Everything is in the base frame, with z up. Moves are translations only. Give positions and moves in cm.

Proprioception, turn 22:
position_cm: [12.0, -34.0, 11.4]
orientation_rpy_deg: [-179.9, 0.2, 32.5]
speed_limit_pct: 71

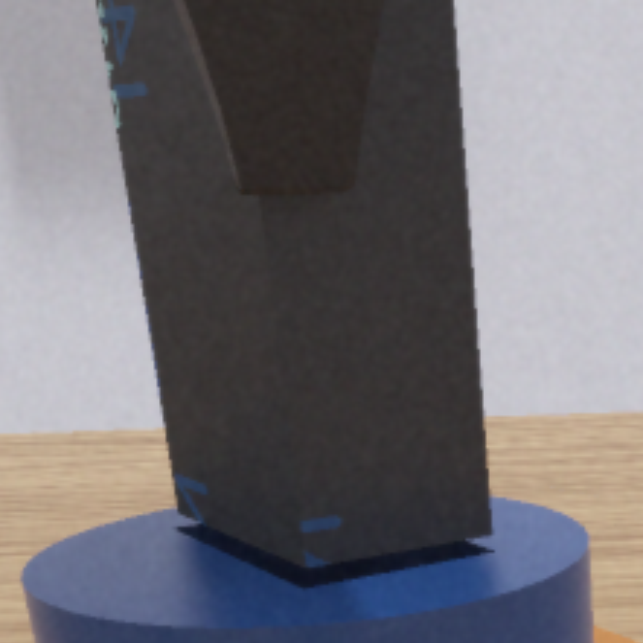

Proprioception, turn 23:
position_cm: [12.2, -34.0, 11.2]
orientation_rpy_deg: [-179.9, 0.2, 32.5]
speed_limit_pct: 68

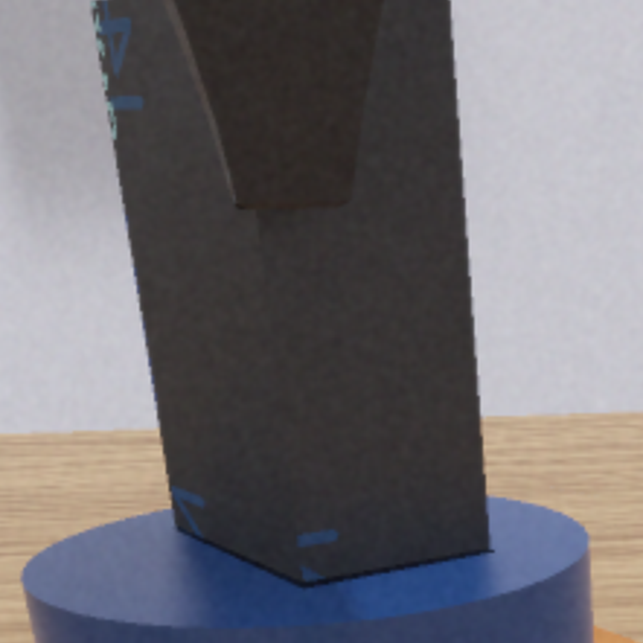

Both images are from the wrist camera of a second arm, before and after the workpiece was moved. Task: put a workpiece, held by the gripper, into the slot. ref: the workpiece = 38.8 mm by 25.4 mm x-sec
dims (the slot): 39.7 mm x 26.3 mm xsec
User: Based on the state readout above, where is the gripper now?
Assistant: [12.2, -34.0, 11.2]

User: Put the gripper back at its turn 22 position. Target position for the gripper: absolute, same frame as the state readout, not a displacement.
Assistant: [12.0, -34.0, 11.4]

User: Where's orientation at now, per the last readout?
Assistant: [-179.9, 0.2, 32.5]
